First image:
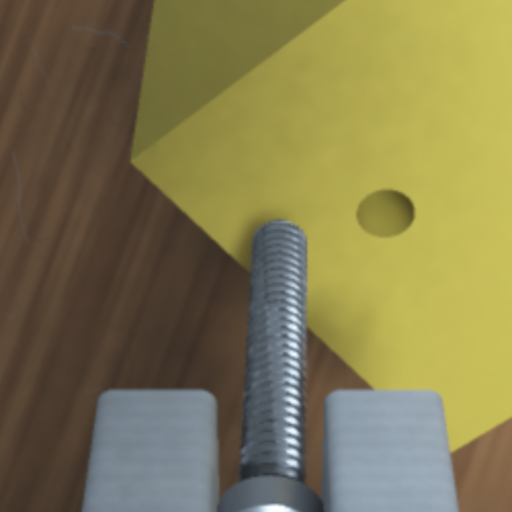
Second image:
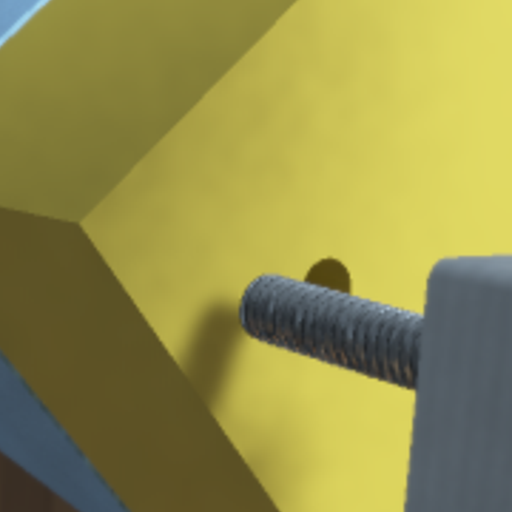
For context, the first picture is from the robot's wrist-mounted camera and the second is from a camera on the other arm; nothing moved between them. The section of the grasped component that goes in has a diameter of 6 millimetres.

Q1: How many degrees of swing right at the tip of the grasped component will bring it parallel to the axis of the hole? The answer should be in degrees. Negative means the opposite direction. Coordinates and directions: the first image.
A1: -2
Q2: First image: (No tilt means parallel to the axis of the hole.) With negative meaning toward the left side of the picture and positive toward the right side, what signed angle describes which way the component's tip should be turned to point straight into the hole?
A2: -2°
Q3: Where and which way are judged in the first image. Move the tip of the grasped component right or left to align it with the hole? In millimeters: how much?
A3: Right, 12 mm
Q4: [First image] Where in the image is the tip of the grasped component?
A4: (279, 240)
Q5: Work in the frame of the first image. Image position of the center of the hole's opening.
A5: (385, 213)
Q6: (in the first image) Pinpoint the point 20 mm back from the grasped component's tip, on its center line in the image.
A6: (275, 366)
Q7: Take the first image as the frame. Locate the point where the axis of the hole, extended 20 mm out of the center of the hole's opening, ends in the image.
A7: (399, 329)
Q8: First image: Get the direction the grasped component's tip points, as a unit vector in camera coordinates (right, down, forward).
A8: [0.02, -0.57, 0.82]
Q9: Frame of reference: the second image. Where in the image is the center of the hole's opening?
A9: (326, 292)
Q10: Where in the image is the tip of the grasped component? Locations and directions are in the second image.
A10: (263, 306)
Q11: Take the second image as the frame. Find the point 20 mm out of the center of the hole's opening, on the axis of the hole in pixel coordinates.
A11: (483, 327)
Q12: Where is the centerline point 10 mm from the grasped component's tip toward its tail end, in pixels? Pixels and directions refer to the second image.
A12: (338, 329)
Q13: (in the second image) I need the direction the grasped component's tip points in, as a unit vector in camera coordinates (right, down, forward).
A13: [-0.60, -0.32, 0.73]
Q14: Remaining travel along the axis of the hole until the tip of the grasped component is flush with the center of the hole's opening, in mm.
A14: 5 mm
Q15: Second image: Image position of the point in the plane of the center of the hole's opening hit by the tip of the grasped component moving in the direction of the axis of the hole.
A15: (229, 298)
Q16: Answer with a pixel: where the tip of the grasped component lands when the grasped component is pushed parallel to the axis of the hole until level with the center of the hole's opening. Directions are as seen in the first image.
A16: (279, 213)
